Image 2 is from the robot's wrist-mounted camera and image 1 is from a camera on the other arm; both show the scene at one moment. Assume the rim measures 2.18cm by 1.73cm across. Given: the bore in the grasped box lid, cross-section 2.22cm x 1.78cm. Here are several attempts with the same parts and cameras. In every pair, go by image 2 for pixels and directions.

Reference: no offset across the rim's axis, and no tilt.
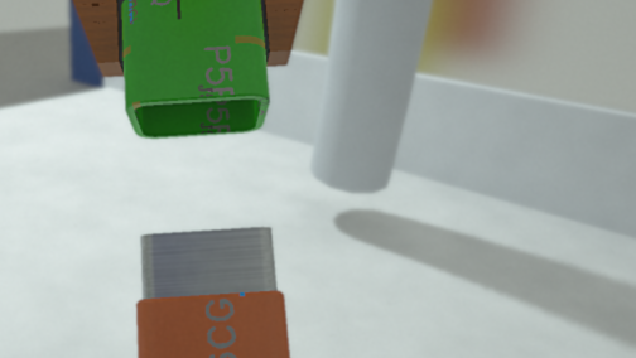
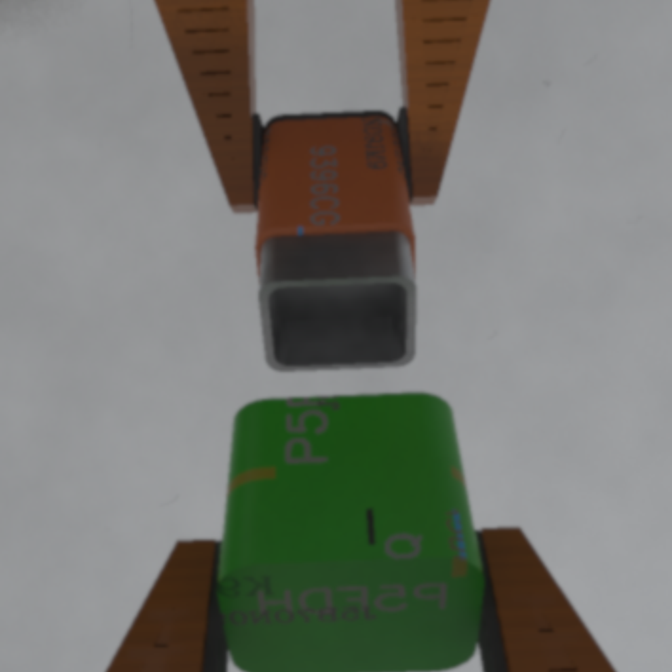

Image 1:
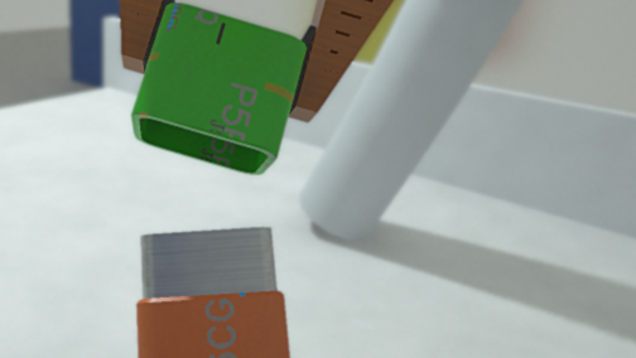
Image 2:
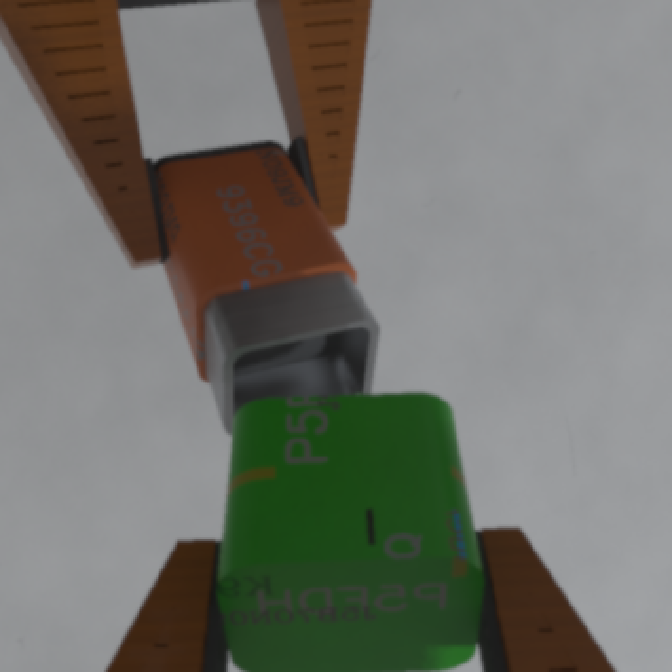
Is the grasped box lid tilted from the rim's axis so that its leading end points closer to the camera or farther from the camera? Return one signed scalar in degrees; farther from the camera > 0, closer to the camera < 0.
8
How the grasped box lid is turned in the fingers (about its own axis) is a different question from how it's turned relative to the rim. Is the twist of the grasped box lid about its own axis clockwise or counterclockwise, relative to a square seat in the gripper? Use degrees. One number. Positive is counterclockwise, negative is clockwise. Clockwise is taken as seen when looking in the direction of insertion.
0
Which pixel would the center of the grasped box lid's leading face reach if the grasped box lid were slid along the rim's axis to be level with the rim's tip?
(302, 361)
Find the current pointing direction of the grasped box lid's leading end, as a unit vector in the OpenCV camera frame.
[-0.02, -0.55, 0.83]
